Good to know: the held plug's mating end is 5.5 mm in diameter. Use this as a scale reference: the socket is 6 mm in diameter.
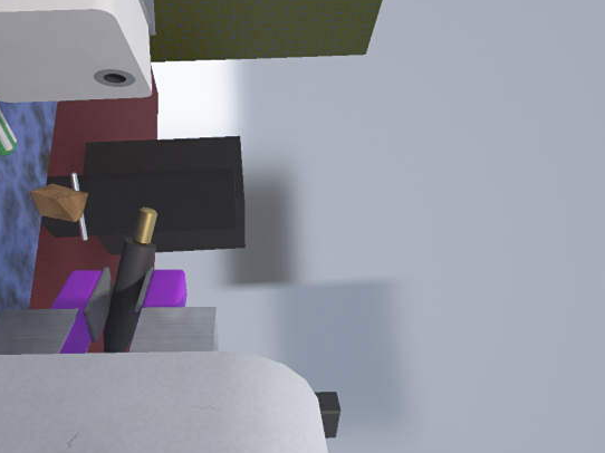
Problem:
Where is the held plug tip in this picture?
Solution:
[148, 209]
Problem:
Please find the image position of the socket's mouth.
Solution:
[114, 78]
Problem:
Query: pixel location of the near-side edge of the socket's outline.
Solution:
[114, 73]
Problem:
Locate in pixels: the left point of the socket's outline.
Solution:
[103, 77]
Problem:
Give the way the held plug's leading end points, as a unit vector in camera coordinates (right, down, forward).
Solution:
[0.29, -0.92, -0.24]
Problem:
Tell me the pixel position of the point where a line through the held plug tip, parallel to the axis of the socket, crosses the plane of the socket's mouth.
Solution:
[142, 95]
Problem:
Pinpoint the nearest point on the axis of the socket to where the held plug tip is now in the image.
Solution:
[122, 203]
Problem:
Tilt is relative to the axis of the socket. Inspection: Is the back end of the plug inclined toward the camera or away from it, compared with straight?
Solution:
The back end is inclined 19° away from the camera.
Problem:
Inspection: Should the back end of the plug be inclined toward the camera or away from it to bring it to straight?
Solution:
The back end should be inclined 19° toward the camera.
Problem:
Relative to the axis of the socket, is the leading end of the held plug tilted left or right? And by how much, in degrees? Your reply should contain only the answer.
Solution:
right, 16 degrees
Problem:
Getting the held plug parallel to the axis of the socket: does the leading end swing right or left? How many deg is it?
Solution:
left, 16 degrees
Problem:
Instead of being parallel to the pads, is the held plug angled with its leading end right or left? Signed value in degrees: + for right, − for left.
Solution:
18
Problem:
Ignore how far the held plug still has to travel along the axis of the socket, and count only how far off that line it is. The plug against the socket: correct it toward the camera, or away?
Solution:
toward the camera
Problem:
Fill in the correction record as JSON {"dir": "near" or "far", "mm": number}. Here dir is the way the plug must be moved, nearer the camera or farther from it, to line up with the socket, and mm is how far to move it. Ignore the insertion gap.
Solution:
{"dir": "near", "mm": 11.0}
